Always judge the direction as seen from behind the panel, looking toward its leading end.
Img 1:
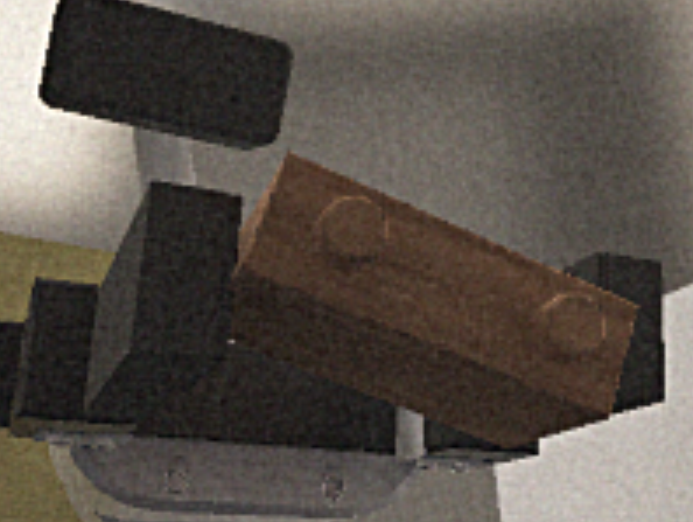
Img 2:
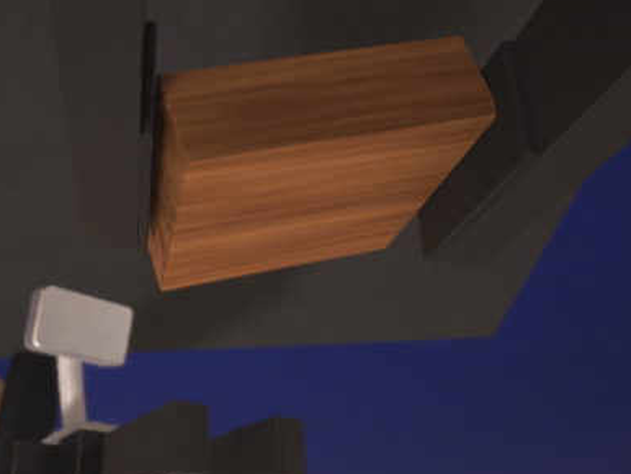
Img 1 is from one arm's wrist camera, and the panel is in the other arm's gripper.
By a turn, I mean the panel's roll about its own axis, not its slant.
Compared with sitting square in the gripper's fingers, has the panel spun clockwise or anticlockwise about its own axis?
Anticlockwise
